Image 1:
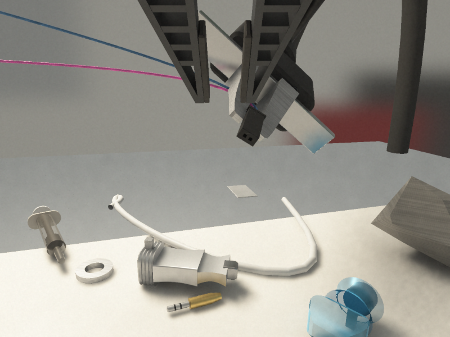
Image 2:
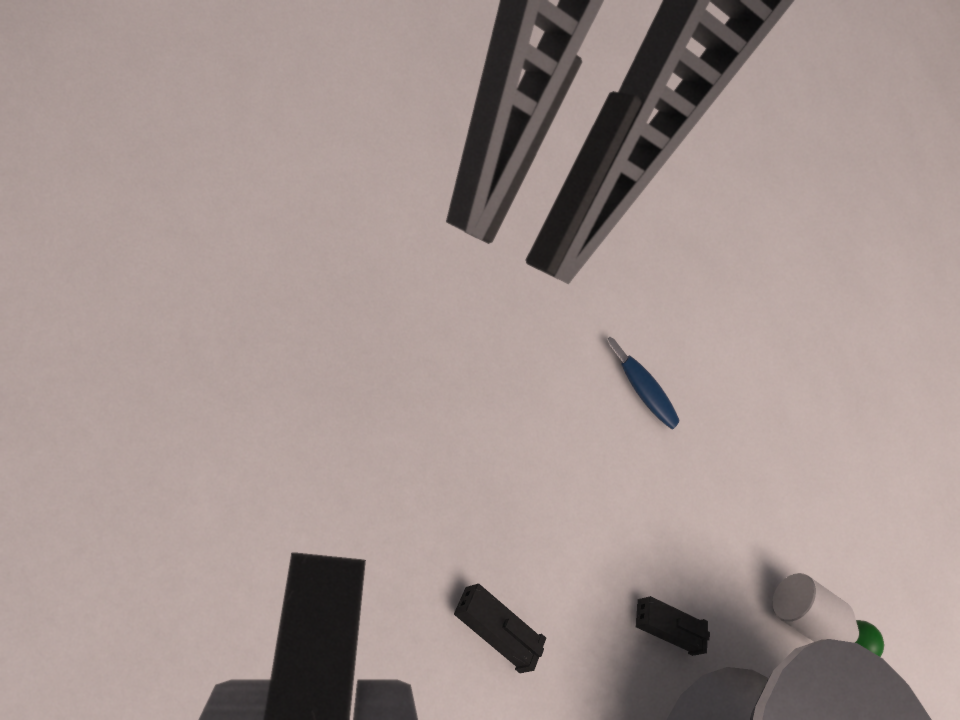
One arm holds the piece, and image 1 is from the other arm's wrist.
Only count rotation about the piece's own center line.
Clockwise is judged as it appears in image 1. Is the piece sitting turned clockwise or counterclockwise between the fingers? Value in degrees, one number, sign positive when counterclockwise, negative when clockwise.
10

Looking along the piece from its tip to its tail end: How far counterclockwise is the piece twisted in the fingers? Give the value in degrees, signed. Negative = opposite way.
10

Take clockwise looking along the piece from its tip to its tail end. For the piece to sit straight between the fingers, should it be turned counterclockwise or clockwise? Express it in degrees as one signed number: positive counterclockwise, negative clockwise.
-10

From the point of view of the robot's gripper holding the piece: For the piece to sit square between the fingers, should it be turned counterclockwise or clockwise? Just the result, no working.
Counterclockwise
